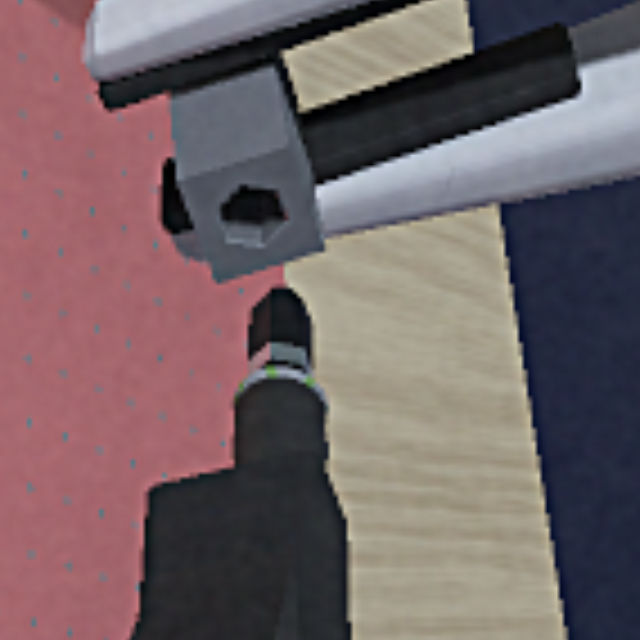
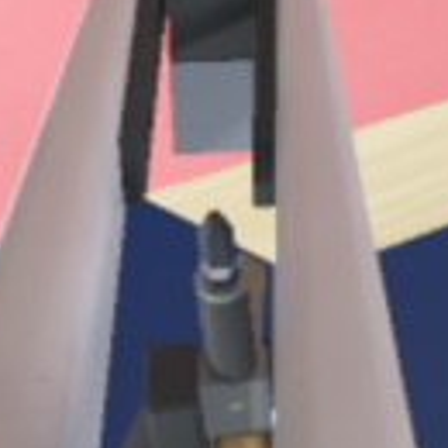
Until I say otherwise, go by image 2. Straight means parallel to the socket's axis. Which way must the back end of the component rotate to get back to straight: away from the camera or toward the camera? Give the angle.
Toward the camera, 6°
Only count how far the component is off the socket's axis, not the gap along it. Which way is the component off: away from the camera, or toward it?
toward
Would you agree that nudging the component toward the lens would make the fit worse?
Yes
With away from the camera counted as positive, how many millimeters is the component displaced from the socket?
-1.2 mm
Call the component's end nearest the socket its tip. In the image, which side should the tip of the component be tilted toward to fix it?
Right
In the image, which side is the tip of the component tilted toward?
Left
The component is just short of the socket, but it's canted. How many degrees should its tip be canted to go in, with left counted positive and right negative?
-4°
